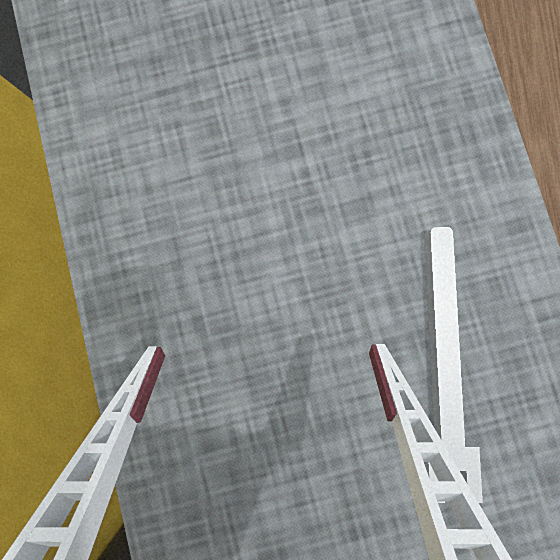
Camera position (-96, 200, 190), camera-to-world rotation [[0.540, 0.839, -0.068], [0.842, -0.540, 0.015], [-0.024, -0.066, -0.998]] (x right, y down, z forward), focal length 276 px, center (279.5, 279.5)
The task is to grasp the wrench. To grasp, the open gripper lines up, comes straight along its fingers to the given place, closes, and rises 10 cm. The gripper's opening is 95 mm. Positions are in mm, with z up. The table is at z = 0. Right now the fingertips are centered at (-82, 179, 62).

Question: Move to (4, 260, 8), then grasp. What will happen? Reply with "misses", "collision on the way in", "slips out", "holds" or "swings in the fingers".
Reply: holds

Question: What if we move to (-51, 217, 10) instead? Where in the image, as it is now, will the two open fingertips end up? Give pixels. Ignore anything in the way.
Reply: (274, 343) and (422, 341)

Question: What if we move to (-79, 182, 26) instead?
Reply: (196, 340) and (357, 338)

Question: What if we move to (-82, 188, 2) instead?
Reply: (214, 326) and (354, 325)

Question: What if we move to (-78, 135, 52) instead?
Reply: (101, 401) and (293, 400)

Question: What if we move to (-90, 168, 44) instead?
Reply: (153, 342) and (334, 340)

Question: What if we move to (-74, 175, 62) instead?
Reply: (165, 369) and (372, 367)

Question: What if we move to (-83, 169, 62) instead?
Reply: (144, 359) and (350, 357)

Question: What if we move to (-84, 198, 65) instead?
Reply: (192, 324) and (403, 321)
